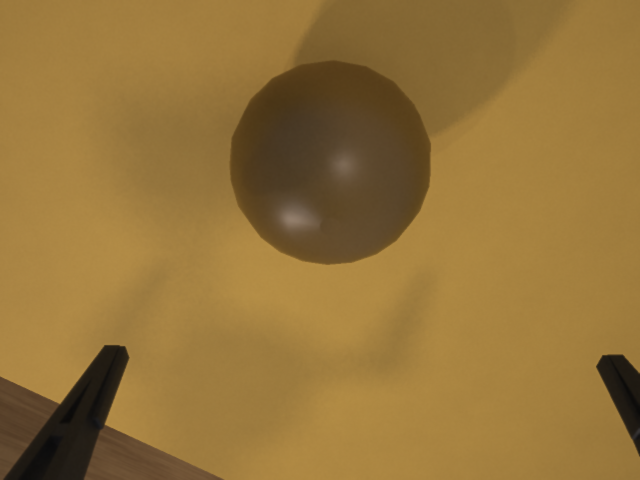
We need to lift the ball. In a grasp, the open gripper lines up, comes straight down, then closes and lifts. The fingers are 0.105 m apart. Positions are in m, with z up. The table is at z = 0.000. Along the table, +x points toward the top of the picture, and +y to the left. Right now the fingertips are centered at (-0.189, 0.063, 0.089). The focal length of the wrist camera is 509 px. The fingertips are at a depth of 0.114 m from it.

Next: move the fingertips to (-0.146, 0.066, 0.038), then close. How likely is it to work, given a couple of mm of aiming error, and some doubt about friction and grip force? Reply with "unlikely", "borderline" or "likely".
unlikely
